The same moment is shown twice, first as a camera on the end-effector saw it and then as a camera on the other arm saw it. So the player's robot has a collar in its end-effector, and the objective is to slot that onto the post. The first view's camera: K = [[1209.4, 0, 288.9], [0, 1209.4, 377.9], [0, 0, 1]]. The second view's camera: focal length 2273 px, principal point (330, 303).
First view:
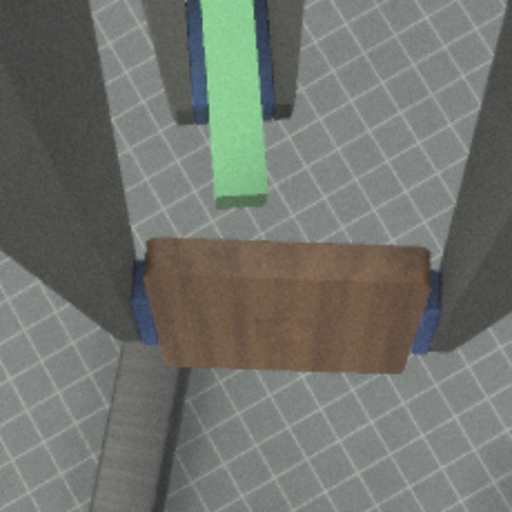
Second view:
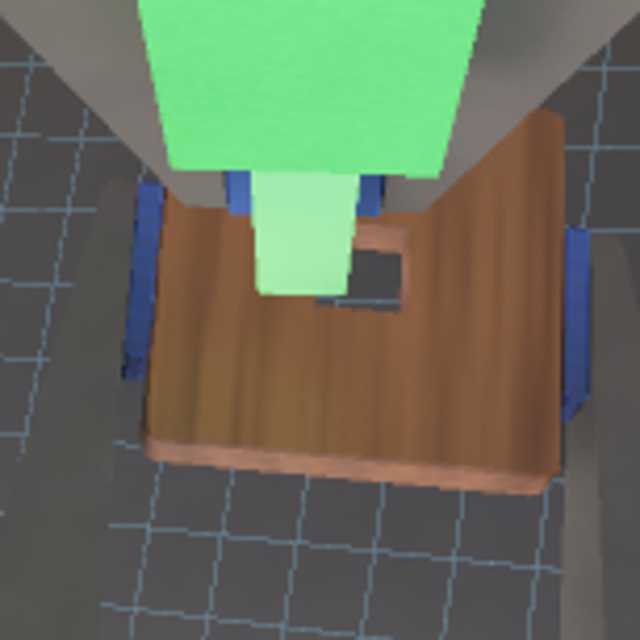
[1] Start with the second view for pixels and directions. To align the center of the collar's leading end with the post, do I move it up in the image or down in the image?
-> Down

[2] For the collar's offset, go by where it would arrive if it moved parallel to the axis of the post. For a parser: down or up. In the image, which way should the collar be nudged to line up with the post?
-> down

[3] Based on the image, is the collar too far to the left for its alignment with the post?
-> No

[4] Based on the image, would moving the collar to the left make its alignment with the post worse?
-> No

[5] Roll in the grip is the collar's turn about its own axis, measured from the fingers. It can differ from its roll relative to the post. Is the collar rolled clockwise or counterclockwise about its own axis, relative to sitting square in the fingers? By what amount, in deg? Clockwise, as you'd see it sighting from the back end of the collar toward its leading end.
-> 0 deg

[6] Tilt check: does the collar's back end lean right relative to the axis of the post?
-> No

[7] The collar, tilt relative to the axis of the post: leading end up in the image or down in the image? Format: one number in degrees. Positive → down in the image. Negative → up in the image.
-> -12

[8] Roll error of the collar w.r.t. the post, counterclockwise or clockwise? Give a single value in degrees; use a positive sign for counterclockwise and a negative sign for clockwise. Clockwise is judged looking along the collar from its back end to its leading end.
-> 2

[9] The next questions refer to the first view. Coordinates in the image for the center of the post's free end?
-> (241, 201)

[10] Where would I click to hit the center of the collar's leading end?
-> (286, 294)

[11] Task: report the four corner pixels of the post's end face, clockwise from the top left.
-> (216, 196), (268, 193), (265, 206), (216, 209)

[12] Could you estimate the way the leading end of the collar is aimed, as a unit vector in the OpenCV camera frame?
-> [0.03, -0.95, 0.31]

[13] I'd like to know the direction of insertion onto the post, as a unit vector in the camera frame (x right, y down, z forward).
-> [-0.08, -0.99, 0.10]

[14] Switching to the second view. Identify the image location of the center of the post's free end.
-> (303, 252)

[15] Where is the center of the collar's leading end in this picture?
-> (363, 266)

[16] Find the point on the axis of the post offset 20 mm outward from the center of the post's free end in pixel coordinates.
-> (301, 304)

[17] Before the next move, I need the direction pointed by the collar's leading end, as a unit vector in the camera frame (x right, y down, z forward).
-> [0.14, -0.39, -0.91]

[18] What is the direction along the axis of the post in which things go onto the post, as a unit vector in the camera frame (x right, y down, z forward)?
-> [0.02, -0.20, -0.98]

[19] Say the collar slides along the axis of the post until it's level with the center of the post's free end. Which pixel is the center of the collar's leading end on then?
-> (368, 232)

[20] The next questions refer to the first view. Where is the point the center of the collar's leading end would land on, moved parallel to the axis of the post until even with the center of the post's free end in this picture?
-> (279, 202)
